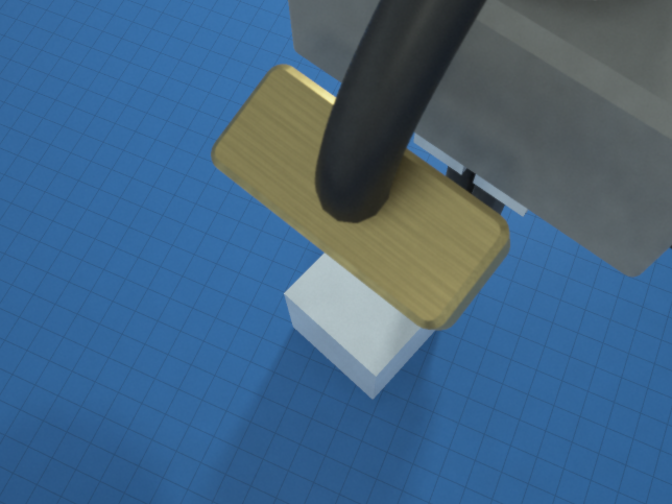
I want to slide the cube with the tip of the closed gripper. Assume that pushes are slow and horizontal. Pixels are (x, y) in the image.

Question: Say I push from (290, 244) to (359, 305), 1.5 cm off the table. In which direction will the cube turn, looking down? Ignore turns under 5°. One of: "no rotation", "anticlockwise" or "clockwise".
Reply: no rotation
